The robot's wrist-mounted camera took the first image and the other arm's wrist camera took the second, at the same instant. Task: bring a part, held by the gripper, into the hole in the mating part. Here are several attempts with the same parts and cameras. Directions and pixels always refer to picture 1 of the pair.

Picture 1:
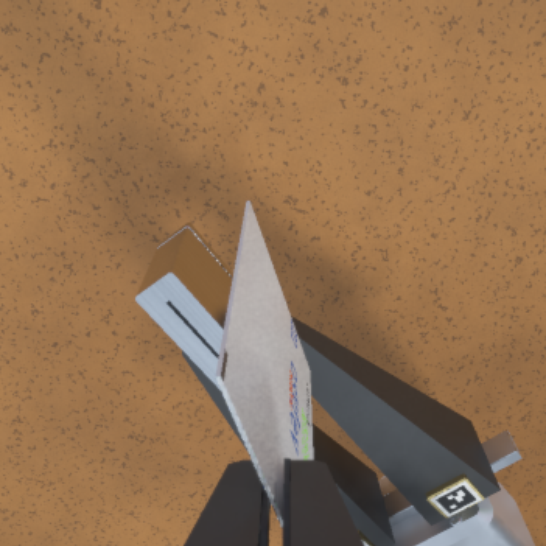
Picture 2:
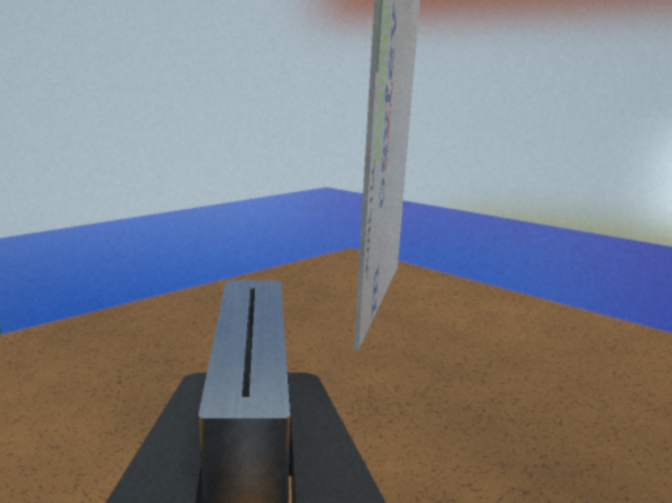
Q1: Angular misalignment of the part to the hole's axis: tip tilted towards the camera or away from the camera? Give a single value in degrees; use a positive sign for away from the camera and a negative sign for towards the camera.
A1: 0
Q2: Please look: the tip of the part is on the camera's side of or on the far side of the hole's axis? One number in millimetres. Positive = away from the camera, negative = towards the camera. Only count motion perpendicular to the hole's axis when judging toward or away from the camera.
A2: -27.8
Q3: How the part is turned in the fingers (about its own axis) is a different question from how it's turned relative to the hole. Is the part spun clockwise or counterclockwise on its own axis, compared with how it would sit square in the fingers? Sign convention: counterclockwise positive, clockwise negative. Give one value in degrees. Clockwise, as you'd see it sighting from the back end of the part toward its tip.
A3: 17
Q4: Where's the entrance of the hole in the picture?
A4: [228, 368]
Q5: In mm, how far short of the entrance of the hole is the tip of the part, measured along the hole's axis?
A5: 2.1 mm

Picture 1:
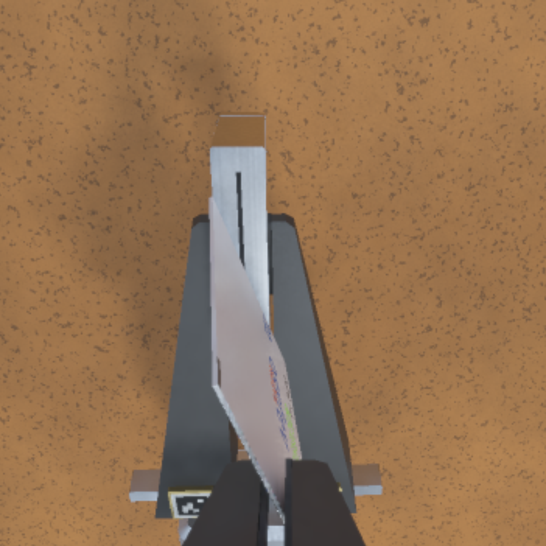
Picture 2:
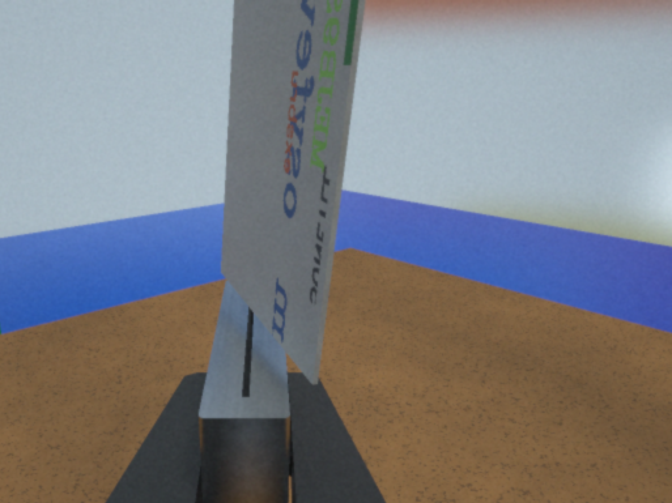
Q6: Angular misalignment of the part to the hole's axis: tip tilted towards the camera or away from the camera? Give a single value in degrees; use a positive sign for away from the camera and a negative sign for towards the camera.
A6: -1
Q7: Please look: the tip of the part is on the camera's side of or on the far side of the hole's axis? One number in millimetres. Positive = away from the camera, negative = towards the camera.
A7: 2.8
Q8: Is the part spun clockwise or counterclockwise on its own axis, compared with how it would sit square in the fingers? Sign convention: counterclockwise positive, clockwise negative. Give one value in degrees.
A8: 19
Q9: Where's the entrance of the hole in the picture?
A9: [242, 269]
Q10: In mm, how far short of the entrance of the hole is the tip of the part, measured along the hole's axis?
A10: 4.1 mm

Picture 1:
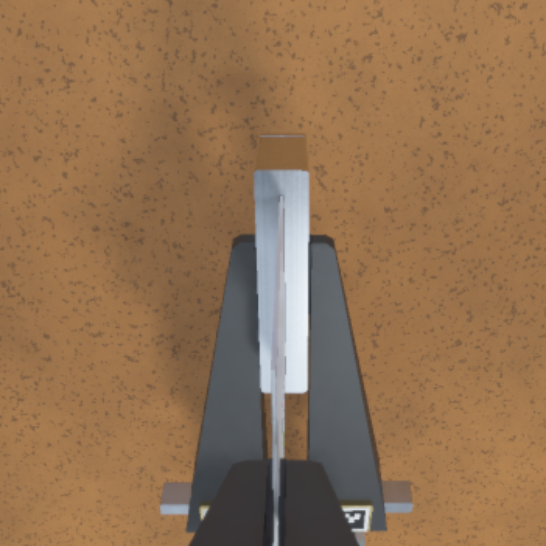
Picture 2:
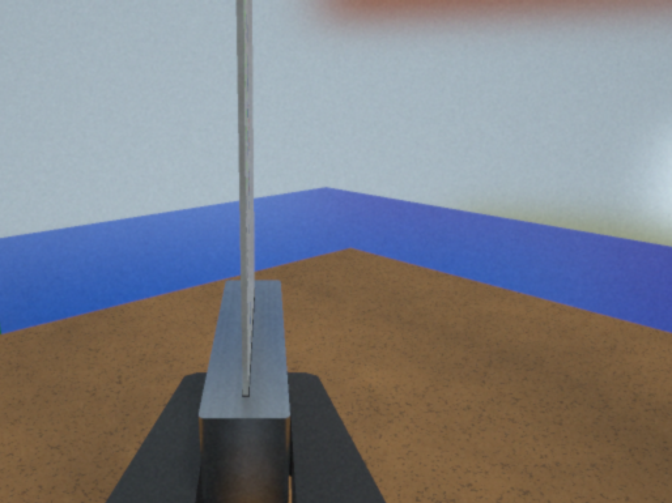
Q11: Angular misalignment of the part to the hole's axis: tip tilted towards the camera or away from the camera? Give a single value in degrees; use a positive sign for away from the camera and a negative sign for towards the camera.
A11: 0
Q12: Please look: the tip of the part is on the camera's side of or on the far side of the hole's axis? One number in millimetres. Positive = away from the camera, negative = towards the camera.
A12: 0.0
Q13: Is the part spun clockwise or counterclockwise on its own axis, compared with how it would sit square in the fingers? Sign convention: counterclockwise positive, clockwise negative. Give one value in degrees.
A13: 0
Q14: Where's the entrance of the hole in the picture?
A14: [282, 291]
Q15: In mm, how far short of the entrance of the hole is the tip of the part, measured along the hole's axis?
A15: 0.2 mm

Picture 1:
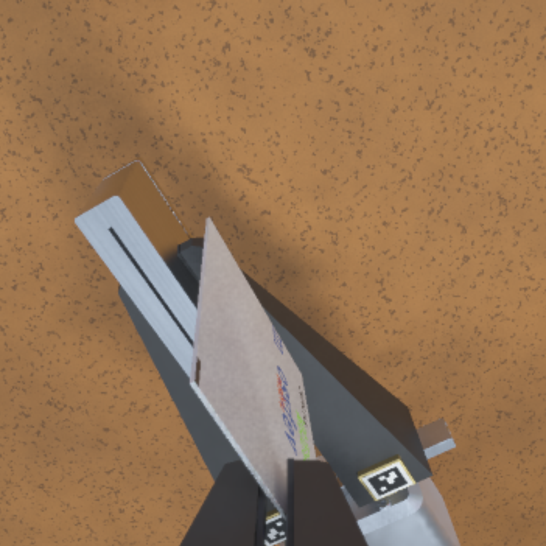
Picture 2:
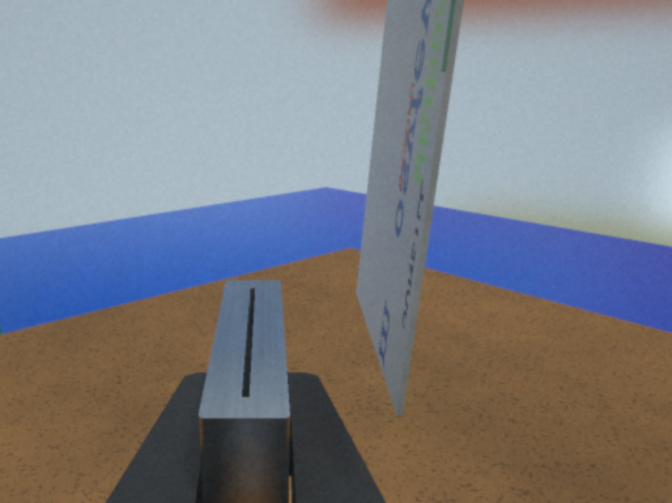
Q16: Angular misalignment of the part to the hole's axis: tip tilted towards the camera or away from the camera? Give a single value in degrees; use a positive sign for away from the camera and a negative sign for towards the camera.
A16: 2
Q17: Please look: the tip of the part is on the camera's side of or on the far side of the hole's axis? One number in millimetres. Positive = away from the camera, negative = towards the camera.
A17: -7.6
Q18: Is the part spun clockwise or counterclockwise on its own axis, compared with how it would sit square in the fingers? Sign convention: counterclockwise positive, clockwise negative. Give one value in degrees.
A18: 27
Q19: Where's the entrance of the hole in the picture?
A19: [168, 309]
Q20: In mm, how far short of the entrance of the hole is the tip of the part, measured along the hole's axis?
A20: 1.9 mm

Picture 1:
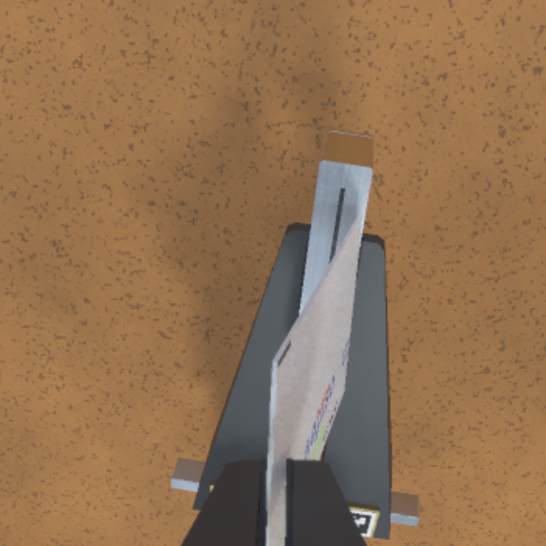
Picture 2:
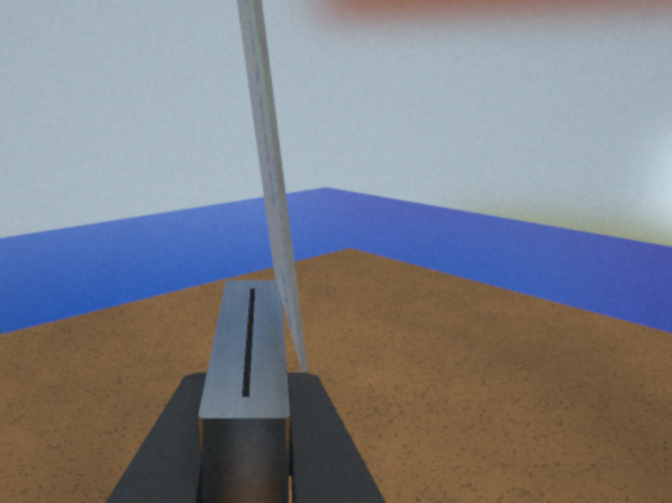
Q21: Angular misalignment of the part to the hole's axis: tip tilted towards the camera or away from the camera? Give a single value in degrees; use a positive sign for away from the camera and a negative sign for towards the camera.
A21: 1
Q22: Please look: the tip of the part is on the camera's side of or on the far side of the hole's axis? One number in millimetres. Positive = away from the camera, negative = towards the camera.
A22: 4.2
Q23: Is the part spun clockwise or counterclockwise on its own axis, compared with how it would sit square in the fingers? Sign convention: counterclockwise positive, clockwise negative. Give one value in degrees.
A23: -3
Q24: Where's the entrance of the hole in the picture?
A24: [328, 282]
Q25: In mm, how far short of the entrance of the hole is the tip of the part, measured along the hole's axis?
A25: 5.6 mm

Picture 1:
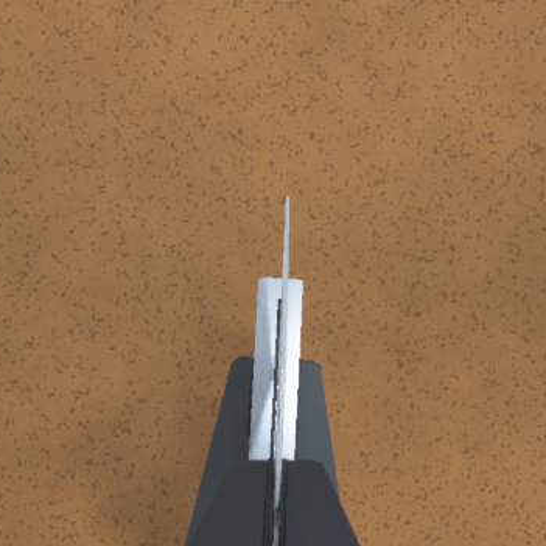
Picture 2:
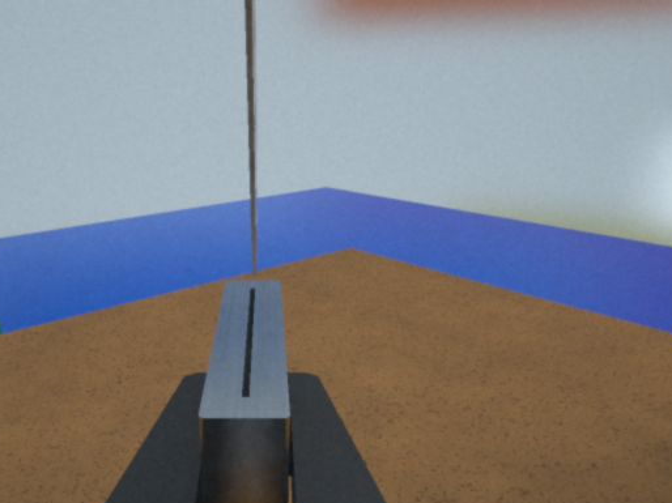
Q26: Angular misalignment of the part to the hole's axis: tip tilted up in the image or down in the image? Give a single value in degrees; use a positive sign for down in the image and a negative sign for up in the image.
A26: -35
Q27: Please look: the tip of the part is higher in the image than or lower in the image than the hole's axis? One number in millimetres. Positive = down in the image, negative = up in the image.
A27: -24.8
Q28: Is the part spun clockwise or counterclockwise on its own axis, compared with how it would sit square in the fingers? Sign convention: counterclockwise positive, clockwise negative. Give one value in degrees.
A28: -3
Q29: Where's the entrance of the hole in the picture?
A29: [275, 384]
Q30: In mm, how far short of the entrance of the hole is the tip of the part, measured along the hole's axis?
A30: 26.2 mm
